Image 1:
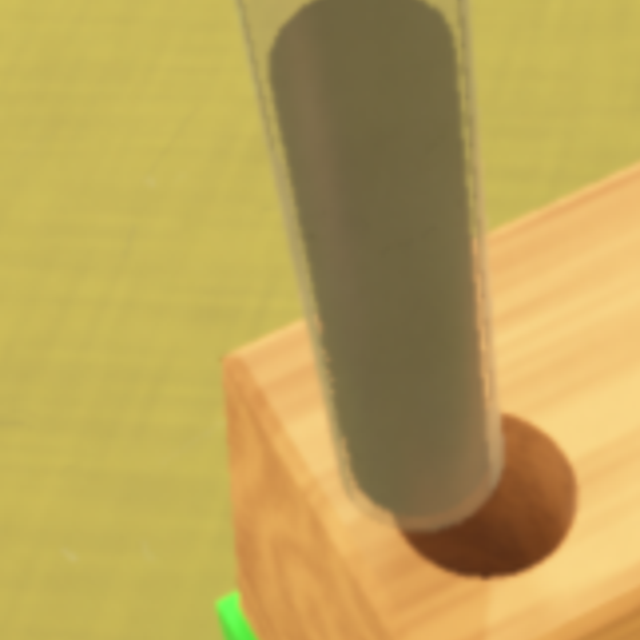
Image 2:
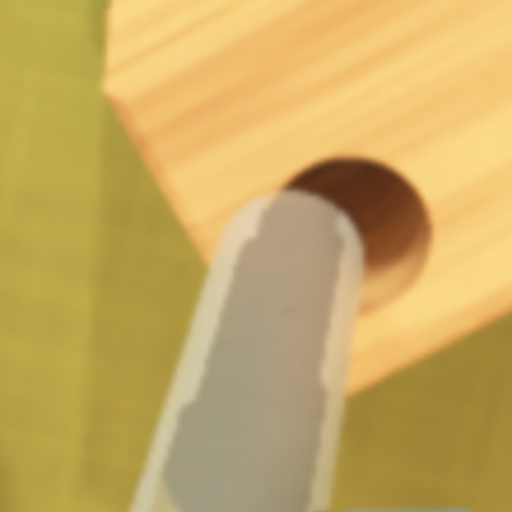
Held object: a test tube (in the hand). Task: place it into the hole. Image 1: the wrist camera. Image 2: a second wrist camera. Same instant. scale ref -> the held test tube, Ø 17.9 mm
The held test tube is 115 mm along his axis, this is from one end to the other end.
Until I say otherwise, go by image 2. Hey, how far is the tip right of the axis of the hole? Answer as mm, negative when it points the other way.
-7
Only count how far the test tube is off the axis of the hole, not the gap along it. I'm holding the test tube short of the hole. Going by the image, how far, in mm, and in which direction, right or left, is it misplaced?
7 mm, left
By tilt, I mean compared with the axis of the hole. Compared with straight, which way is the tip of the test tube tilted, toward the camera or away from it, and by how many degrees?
Away from the camera, 3°
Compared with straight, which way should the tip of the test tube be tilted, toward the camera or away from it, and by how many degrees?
Toward the camera, 3°
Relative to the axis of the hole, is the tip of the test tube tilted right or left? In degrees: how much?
7° right
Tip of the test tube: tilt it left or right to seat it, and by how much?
Left by 7°
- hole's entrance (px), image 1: (483, 493)
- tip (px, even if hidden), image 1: (420, 462)
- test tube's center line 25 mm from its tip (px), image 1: (401, 333)
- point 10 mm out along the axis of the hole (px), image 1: (490, 449)
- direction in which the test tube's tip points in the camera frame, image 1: [0.12, 0.41, 0.91]
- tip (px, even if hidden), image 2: (290, 260)
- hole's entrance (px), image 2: (347, 237)
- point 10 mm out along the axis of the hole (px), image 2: (353, 266)
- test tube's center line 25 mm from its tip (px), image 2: (273, 331)
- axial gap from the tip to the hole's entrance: 7 mm
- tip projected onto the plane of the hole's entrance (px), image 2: (288, 239)
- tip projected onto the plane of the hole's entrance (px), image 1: (416, 494)
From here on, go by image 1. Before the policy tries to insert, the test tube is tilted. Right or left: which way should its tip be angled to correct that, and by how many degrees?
Left, 7 degrees
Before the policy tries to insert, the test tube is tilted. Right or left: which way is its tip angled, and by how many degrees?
Right, 7 degrees
